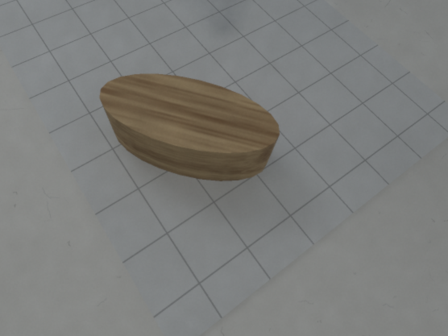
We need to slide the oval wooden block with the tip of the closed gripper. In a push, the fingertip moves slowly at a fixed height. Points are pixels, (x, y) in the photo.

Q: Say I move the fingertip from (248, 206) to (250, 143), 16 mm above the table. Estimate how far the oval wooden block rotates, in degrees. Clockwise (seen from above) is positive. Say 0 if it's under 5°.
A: -36
